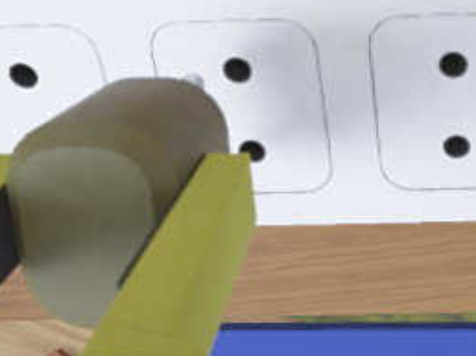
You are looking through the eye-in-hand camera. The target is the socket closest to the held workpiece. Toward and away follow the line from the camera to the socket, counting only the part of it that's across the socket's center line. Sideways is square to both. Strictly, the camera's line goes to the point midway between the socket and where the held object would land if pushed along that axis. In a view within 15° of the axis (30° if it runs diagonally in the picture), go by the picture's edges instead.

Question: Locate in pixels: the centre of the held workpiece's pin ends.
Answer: (198, 131)
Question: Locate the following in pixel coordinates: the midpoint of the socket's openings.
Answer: (244, 112)
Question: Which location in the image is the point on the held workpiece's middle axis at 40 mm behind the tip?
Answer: (99, 229)
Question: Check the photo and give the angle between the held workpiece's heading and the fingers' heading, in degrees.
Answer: 7°
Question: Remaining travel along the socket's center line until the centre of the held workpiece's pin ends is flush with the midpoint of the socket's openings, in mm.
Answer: 11.8 mm
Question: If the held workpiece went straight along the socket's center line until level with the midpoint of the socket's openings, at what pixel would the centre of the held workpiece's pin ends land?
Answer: (217, 101)
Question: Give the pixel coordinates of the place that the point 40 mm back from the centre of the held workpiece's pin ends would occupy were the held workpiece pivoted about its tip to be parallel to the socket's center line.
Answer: (111, 278)
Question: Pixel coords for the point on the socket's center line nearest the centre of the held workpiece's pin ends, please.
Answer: (229, 143)
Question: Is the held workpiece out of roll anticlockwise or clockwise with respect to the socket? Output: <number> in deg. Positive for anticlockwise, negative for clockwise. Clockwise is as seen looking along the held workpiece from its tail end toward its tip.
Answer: -2
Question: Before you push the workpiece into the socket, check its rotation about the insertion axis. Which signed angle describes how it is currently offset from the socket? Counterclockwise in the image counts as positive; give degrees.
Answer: -2°
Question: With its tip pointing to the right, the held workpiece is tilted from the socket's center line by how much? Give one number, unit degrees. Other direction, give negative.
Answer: 7
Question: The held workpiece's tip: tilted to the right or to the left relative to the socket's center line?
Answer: Right
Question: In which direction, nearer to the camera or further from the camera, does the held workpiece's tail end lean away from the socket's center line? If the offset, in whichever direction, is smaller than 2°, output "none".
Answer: Nearer
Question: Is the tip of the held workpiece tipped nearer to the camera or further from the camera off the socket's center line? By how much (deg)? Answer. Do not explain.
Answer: Further, 10°
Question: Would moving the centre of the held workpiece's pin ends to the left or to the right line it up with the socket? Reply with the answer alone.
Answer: Right
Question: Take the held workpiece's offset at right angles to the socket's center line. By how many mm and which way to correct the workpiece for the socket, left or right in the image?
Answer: 5.9 mm right
